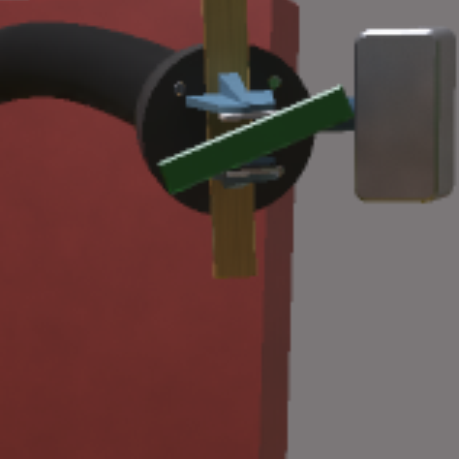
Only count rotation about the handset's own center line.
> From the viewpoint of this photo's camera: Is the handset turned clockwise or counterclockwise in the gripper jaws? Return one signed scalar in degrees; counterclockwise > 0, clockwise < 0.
20
